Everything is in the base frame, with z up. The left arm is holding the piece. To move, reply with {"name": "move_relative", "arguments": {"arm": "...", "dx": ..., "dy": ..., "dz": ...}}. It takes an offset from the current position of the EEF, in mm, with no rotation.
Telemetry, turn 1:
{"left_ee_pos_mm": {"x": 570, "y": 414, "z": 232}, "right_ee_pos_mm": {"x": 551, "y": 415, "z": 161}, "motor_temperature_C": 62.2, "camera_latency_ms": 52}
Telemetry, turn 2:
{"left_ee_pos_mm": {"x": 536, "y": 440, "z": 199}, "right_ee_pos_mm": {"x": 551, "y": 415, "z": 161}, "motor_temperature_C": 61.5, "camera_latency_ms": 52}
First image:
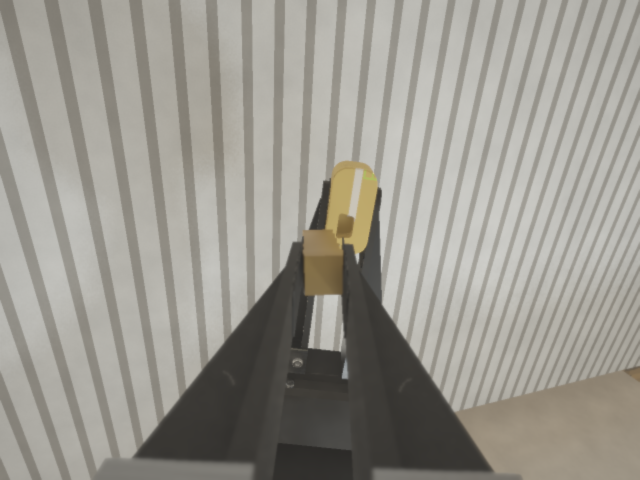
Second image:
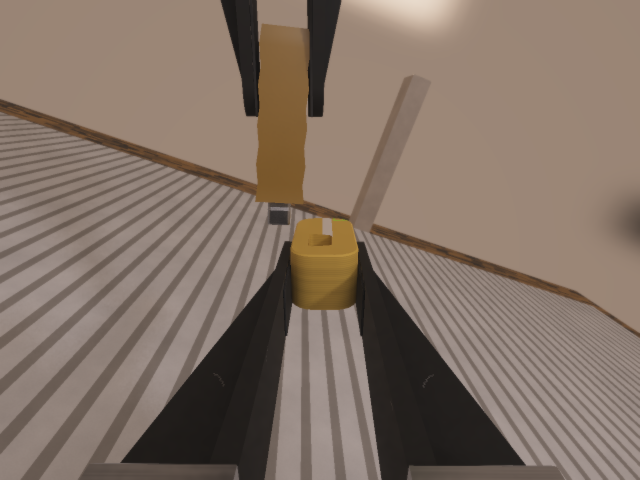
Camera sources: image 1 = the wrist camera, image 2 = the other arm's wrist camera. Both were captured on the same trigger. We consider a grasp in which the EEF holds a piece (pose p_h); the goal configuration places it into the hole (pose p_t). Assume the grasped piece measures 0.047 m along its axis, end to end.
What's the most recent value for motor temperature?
61.5 C
